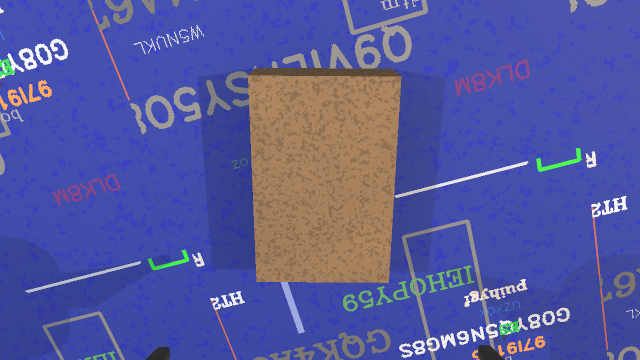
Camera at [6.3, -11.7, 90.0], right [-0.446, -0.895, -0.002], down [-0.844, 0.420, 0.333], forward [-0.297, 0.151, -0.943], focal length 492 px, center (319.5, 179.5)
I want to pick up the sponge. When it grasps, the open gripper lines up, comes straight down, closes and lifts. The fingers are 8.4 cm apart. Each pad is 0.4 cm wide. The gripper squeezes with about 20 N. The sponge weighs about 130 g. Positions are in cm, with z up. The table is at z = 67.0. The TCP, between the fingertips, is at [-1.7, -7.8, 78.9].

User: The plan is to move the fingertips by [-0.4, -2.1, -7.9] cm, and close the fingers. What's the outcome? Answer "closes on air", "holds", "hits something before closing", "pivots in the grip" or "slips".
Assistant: closes on air

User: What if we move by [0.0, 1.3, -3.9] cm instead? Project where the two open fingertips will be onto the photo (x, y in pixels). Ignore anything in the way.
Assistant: [170, 292] and [409, 290]

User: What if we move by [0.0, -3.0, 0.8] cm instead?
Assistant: [262, 328] and [599, 326]
